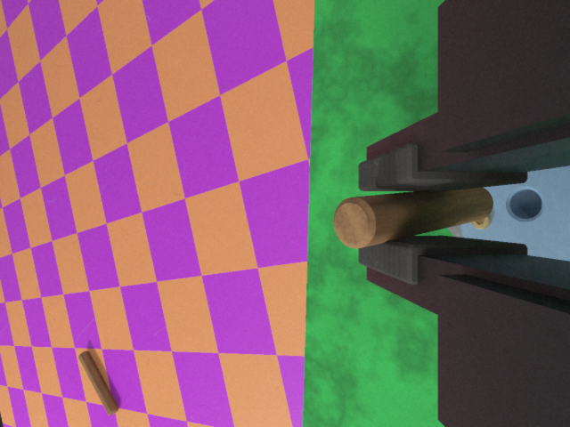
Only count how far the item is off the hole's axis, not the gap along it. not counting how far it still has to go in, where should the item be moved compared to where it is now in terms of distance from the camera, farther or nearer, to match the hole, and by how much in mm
nearer, 1 mm
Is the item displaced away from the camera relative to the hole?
Yes
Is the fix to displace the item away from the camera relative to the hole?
No
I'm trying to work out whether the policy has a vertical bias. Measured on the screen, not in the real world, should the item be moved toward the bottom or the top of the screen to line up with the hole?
Bottom
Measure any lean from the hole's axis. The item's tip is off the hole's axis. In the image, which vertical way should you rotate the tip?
Down
